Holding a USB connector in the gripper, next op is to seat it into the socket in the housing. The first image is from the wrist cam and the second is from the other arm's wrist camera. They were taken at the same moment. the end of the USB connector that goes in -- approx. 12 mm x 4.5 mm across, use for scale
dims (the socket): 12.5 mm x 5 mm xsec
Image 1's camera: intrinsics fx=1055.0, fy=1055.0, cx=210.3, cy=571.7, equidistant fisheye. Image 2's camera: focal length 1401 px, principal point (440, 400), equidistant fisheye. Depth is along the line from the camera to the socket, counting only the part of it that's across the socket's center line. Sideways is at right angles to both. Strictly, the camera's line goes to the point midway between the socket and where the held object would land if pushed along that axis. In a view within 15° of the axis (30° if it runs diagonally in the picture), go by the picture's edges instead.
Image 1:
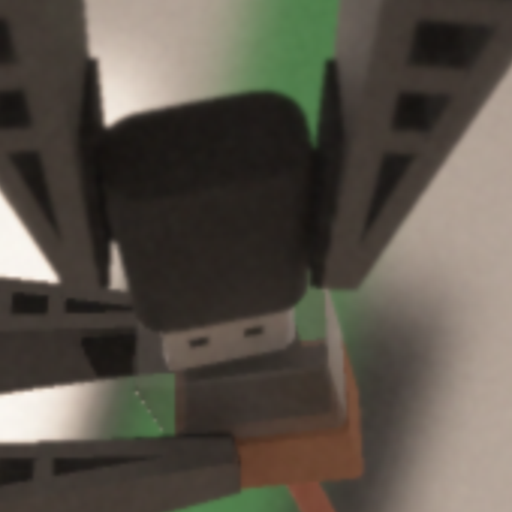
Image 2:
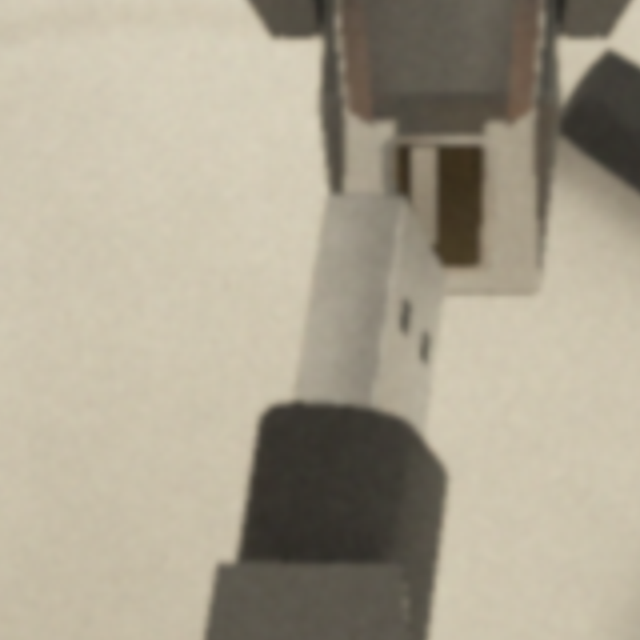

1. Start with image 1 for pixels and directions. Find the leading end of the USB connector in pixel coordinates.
(224, 340)

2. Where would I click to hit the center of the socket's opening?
(227, 326)

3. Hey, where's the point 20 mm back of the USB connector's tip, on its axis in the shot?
(214, 241)

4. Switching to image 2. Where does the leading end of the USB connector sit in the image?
(390, 235)

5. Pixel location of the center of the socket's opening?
(440, 209)

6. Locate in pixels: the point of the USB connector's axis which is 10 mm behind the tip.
(365, 404)

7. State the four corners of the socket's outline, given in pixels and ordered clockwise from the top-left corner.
(393, 143), (486, 143), (480, 267), (399, 267)

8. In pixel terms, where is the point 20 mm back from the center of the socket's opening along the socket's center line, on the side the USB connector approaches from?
(440, 535)

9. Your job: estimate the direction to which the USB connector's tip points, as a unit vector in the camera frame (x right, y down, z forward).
[0.12, -0.96, 0.26]

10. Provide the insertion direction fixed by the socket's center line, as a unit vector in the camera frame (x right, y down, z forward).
[0.00, -0.89, 0.45]

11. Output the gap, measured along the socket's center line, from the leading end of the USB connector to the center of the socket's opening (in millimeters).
1.8

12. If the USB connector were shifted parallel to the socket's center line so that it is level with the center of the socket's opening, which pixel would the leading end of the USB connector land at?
(390, 209)

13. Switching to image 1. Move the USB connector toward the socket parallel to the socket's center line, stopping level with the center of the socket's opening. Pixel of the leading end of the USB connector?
(228, 349)

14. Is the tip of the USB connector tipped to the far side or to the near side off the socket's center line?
Far side

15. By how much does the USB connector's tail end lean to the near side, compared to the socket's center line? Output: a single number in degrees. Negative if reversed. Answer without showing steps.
11

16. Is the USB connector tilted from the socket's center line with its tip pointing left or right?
Left

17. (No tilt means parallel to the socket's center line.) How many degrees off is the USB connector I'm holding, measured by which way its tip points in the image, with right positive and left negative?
-8°

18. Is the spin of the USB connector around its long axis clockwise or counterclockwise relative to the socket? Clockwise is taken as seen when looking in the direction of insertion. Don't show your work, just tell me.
Counterclockwise

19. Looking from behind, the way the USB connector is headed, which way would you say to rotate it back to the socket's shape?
Clockwise.

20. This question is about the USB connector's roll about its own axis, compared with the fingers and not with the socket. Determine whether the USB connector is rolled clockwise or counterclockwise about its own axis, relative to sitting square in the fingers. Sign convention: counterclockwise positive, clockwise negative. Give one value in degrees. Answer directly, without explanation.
11

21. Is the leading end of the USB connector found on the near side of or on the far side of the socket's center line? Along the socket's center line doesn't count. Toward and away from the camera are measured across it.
Near side

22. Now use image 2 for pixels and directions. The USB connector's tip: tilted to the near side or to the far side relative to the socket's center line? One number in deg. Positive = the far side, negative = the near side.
-12
